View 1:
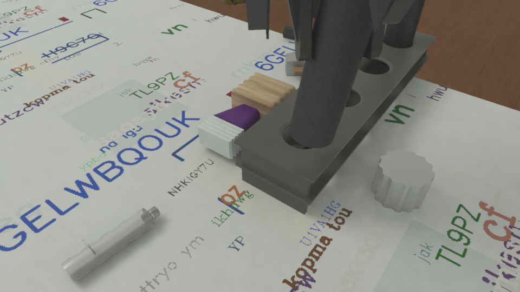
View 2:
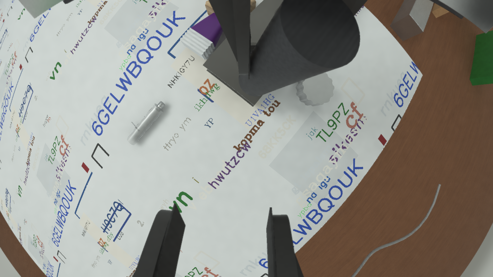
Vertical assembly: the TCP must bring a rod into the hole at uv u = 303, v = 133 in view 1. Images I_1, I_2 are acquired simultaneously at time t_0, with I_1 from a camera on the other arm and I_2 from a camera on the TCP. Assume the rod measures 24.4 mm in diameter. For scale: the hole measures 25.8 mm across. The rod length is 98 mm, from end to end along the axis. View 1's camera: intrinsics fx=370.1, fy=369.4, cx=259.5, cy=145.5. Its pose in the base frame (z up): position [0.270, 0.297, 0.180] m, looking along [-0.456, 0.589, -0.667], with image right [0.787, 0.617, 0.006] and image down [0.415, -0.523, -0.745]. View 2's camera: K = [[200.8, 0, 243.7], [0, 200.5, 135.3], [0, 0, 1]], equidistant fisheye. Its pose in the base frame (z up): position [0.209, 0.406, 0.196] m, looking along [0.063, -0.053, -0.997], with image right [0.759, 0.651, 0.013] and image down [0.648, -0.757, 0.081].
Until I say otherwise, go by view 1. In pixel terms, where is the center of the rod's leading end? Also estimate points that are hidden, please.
(311, 132)
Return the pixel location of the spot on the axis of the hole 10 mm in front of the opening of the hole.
(304, 121)
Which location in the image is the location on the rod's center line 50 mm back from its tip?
(336, 48)
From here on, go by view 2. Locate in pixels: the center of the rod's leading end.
(255, 79)
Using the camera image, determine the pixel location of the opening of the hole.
(253, 58)
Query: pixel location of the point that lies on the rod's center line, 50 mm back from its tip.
(274, 63)
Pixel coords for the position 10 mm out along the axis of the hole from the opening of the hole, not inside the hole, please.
(254, 54)
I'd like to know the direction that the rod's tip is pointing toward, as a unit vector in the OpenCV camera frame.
[-0.13, -0.11, 0.98]
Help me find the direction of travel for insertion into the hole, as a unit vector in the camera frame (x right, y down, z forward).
[-0.01, -0.08, 1.00]
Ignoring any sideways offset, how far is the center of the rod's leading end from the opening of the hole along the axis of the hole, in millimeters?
19.8 mm
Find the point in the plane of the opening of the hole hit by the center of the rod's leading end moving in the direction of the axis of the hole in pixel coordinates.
(253, 84)
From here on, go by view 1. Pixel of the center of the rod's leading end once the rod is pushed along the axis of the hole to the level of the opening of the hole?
(308, 158)
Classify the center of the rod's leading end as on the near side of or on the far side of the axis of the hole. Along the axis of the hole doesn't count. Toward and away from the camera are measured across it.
Near side
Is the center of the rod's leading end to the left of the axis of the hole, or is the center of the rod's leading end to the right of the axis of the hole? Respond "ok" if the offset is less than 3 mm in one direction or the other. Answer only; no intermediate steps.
Right
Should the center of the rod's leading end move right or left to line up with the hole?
Left
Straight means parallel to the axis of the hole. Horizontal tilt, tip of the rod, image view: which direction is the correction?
Right
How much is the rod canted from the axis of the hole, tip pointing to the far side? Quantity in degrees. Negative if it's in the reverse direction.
0.5
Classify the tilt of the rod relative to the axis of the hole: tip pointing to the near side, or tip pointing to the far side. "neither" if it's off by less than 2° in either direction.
neither
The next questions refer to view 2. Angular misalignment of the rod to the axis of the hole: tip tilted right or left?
Left
